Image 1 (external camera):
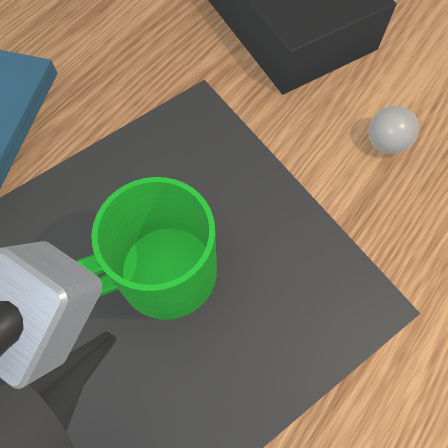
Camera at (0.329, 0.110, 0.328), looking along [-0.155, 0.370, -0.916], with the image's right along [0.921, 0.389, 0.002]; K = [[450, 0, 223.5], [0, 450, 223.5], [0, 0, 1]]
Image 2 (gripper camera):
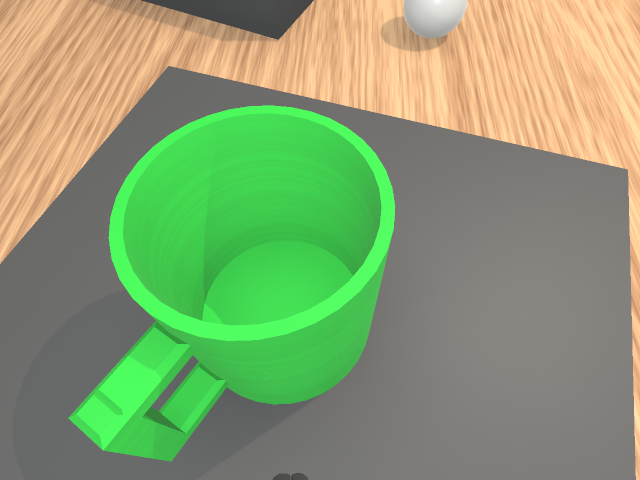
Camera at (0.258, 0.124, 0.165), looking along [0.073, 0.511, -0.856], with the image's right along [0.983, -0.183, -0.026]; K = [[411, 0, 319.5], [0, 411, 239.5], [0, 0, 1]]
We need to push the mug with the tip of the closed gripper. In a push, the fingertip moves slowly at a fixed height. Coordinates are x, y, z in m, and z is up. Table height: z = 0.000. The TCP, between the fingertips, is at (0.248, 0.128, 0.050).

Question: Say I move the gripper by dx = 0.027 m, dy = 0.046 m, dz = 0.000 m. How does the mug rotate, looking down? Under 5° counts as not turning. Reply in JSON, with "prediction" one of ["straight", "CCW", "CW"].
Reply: {"prediction": "CCW"}

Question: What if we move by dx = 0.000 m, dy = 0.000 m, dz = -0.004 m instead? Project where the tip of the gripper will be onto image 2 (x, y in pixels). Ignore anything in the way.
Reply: (292, 479)

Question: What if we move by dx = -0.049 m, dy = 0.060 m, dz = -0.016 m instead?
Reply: (129, 311)

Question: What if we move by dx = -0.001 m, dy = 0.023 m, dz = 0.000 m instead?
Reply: (275, 383)

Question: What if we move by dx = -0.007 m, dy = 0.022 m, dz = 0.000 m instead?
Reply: (254, 390)
